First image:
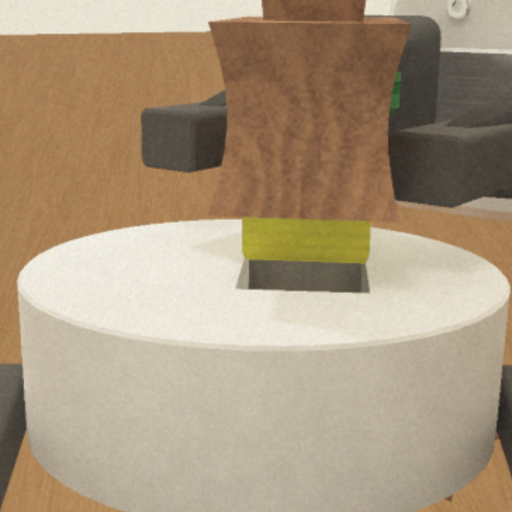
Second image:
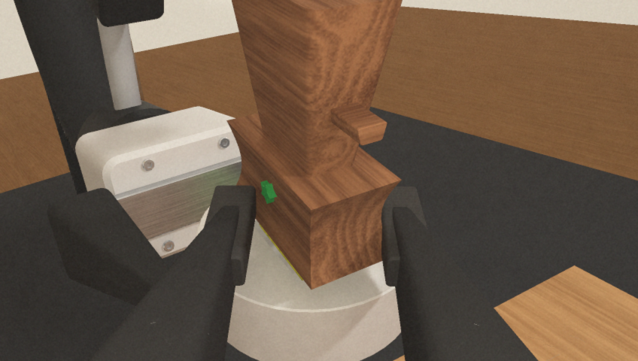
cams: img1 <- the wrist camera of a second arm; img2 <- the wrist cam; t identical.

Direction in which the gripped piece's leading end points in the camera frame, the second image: [-0.01, 0.84, 0.55]
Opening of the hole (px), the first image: (304, 265)
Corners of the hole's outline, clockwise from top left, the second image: (249, 222), (300, 204), (346, 251), (292, 273)
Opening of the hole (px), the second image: (296, 236)
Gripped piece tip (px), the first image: (309, 240)
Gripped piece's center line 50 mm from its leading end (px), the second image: (305, 64)
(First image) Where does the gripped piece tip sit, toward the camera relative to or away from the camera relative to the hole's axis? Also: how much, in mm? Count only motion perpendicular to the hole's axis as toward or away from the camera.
Away, 6.3 mm
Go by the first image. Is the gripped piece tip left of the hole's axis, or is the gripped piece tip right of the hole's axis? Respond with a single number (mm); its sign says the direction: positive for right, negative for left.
0.6
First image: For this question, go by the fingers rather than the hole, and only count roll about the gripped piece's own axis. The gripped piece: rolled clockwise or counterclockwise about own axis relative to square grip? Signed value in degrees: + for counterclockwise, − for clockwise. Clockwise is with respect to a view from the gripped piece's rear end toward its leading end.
30
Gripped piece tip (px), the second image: (306, 243)
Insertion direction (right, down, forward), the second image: [-0.01, 0.84, 0.55]
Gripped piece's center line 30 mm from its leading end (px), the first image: (316, 15)
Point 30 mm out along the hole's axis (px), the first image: (311, 33)
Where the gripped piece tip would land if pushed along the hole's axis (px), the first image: (308, 254)
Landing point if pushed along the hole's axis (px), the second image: (306, 249)
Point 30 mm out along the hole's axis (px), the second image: (295, 141)
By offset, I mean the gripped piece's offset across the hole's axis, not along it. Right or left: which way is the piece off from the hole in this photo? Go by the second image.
It's off to the right.
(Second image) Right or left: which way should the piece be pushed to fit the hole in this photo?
It should be pushed to the left.
